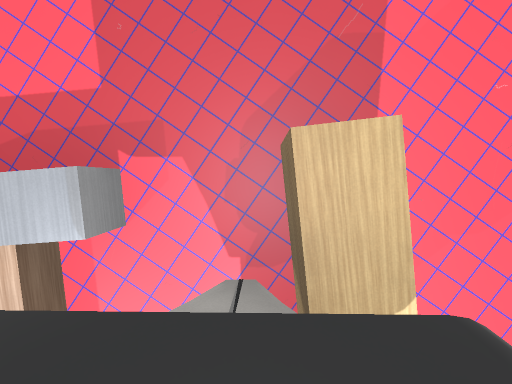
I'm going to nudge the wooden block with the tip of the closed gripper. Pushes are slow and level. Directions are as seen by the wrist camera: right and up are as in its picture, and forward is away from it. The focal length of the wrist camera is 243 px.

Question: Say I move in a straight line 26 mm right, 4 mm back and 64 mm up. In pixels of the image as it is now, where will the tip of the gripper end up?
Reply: (294, 156)

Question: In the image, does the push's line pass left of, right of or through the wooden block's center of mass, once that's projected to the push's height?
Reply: Left of it

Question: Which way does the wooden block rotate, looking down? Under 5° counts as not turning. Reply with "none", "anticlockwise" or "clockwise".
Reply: clockwise
